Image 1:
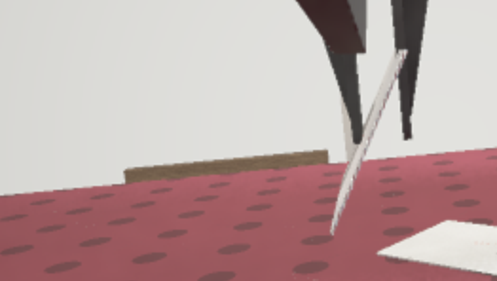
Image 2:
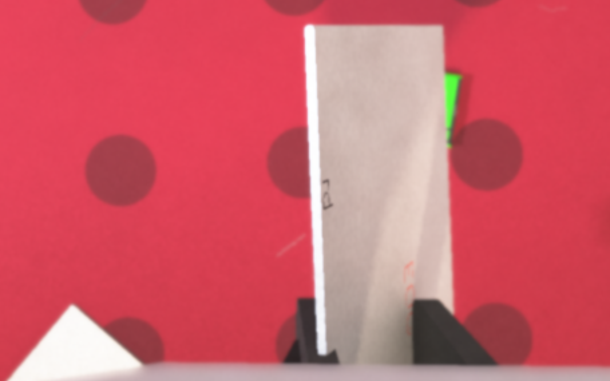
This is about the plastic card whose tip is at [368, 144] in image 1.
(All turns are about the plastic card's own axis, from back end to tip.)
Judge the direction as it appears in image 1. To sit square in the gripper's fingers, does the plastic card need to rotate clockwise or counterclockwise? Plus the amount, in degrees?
counterclockwise, 27 deg

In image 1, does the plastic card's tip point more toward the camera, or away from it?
toward
